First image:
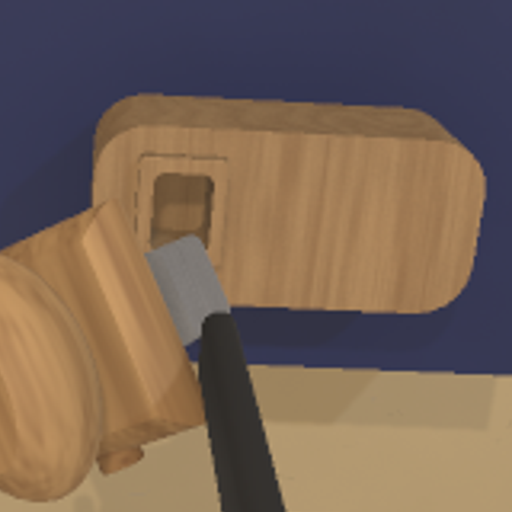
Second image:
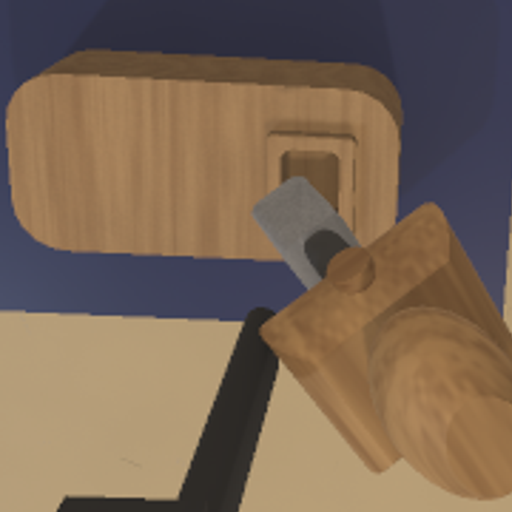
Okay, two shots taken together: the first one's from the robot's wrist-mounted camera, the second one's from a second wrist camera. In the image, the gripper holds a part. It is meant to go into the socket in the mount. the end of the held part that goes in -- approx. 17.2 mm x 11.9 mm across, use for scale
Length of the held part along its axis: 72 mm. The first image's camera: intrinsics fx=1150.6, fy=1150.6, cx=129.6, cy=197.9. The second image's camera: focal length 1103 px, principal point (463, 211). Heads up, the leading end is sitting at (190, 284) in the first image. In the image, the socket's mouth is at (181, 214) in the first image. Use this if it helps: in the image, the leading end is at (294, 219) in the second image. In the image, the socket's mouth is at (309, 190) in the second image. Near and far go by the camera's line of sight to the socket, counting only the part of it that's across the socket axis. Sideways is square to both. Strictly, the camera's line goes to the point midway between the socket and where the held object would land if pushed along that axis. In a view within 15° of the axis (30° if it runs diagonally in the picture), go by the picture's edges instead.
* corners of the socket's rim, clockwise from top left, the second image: (280, 149), (340, 152), (338, 231), (279, 228)

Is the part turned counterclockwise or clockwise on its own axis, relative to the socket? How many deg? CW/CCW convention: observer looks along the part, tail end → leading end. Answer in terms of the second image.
31.9° counterclockwise
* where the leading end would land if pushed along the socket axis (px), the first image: (180, 230)
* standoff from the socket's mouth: 0.0286 m

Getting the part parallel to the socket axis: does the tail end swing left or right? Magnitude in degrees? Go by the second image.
29.7° left
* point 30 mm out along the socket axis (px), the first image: (192, 270)

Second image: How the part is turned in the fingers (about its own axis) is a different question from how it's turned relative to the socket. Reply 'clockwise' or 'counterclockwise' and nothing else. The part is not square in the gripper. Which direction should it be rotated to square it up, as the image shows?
clockwise
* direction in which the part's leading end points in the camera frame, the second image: [-0.49, -0.43, 0.75]
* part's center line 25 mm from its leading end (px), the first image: (130, 315)
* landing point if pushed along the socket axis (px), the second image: (310, 174)

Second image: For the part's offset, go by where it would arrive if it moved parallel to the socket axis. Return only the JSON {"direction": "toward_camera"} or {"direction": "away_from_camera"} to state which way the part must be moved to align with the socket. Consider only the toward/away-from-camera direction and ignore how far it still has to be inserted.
{"direction": "away_from_camera"}

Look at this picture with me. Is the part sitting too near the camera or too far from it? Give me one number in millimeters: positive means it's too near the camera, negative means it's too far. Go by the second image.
+3.4 mm
